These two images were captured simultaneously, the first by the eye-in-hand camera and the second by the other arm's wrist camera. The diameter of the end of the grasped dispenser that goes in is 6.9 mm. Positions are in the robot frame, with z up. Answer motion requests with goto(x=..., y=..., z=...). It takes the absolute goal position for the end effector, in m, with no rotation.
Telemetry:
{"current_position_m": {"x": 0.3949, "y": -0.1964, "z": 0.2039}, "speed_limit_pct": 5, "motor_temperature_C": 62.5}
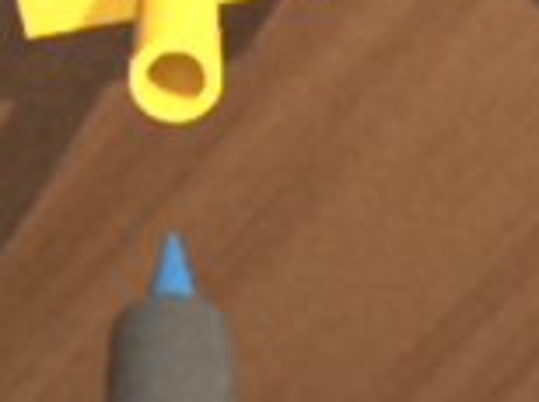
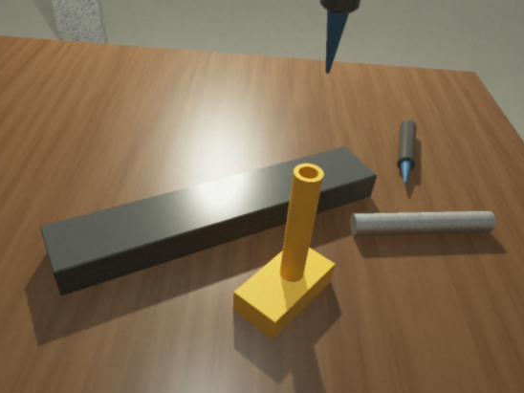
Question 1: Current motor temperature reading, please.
62.5 C

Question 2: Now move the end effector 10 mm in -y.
goto(x=0.3949, y=-0.2064, z=0.2039)
